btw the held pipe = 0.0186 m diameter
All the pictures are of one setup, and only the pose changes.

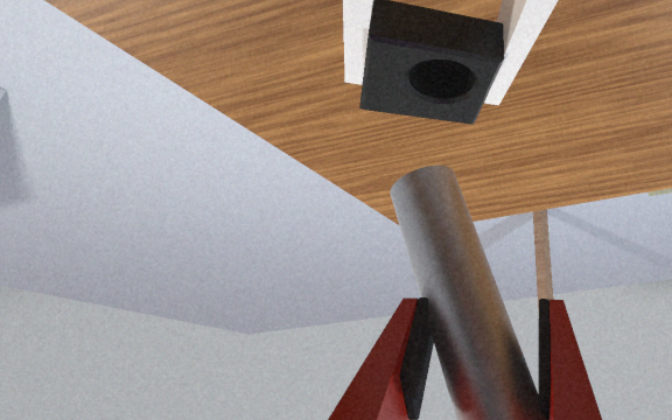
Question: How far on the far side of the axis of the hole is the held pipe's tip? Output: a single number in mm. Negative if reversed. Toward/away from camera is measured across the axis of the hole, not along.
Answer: -3.1
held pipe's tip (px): (423, 184)
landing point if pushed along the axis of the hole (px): (430, 76)

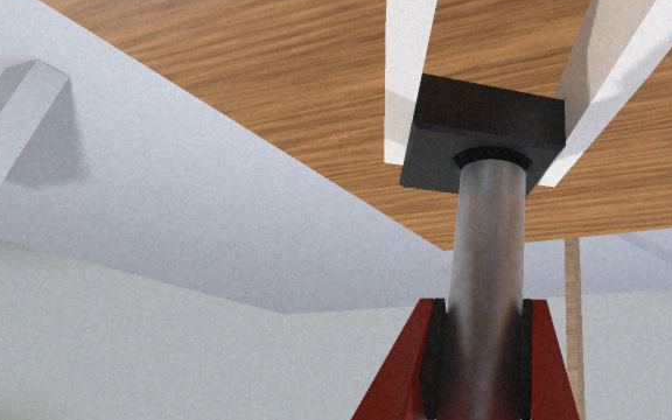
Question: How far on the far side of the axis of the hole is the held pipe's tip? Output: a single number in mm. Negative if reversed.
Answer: -0.6
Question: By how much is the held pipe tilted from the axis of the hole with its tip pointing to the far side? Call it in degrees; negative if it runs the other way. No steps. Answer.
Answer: 0
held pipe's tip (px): (493, 174)
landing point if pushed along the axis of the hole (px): (494, 165)

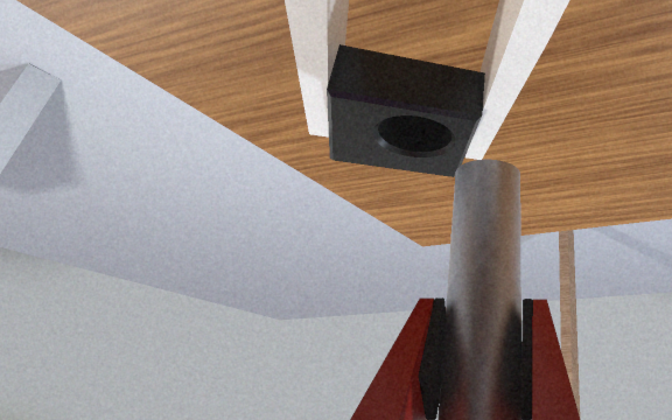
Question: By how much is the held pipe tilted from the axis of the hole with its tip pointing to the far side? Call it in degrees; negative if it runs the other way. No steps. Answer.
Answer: 0
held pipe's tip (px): (488, 174)
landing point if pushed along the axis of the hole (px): (490, 139)

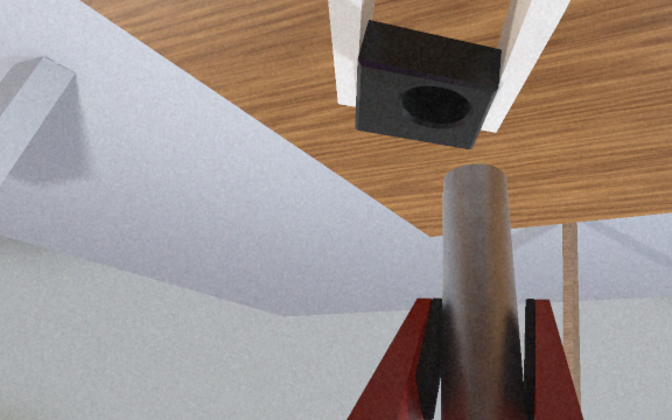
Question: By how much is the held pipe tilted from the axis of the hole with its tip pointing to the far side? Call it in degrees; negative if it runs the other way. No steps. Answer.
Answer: +6
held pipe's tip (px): (475, 181)
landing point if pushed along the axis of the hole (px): (482, 109)

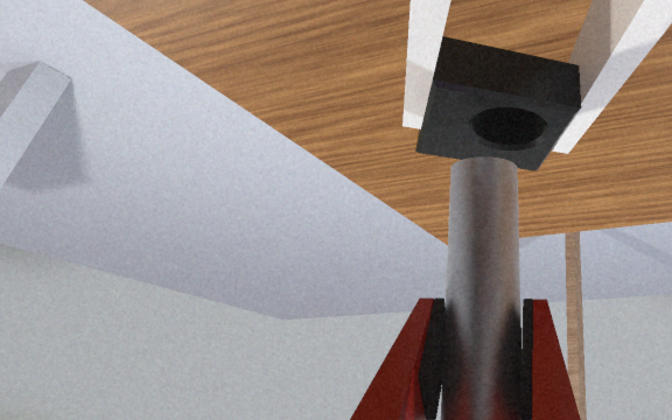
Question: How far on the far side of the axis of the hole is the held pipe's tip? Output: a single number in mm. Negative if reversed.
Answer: -0.7
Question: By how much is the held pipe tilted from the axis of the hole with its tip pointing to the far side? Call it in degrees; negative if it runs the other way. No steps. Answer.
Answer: -6
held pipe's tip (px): (484, 169)
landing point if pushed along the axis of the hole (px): (487, 128)

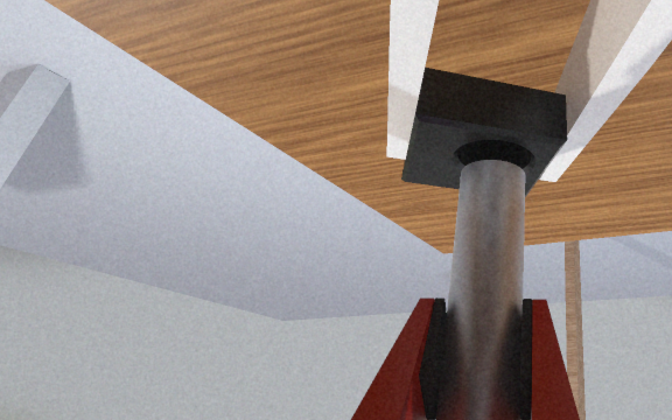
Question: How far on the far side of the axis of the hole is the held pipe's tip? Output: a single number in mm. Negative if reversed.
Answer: 0.0
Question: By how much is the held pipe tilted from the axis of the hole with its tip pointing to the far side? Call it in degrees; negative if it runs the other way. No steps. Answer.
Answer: 0
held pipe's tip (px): (493, 175)
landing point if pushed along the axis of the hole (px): (494, 161)

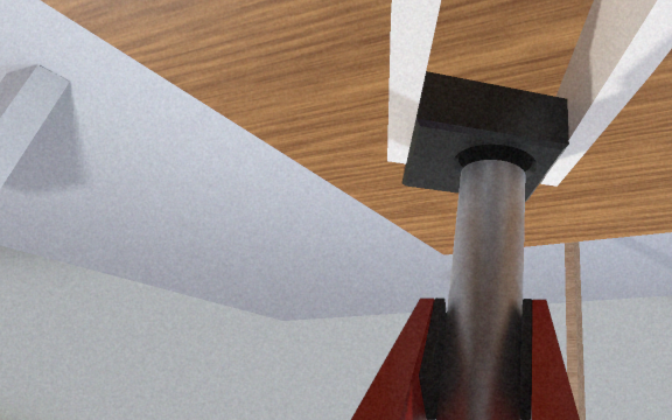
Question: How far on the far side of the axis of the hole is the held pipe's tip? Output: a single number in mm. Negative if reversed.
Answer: +0.2
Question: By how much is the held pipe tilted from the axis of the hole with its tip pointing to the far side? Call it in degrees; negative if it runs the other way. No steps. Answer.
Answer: 0
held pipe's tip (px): (493, 175)
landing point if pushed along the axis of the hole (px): (493, 165)

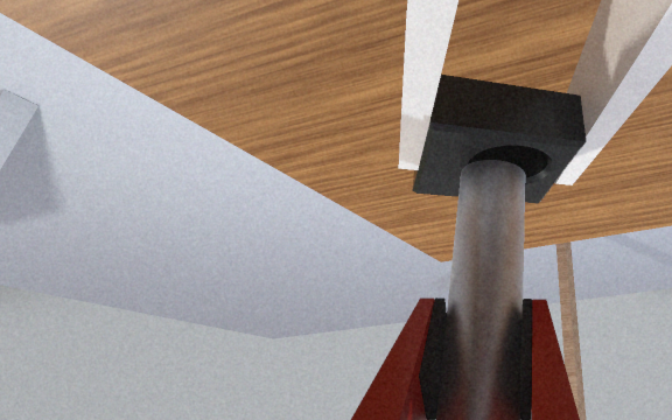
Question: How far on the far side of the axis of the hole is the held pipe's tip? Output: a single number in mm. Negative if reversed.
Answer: +3.4
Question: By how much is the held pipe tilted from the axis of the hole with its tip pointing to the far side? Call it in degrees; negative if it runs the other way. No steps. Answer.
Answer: 0
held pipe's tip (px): (493, 175)
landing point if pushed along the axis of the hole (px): (493, 173)
